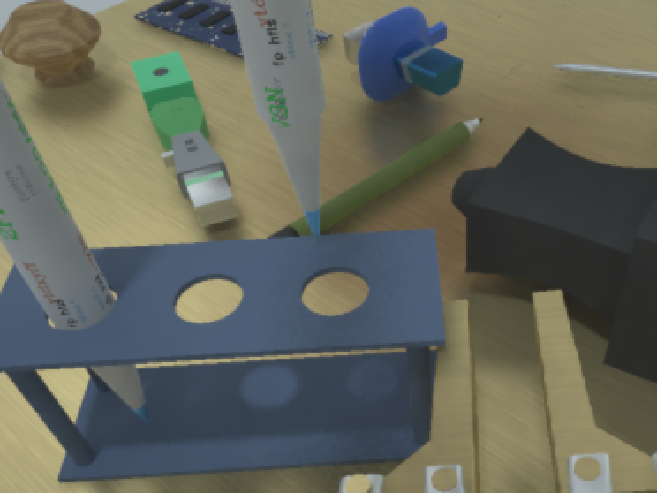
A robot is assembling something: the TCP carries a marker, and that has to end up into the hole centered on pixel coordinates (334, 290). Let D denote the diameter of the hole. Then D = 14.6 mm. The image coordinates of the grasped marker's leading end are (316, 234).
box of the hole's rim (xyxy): [300, 266, 368, 315]
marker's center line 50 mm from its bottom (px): (272, 8)
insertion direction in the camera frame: [0.03, 0.64, 0.77]
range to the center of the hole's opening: 15.4 cm
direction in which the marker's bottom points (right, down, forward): [0.03, 0.64, 0.77]
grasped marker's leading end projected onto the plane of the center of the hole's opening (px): (318, 243)
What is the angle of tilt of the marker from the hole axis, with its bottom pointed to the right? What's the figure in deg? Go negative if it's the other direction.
0
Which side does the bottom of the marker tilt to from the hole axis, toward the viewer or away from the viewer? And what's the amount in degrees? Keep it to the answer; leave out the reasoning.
0°
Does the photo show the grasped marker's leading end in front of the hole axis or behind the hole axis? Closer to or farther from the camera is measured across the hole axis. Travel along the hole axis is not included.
behind
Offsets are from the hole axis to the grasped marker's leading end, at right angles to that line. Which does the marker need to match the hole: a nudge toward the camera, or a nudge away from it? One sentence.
It needs a nudge toward the camera.
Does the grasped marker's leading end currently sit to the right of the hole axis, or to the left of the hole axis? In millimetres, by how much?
left, 1.7 mm
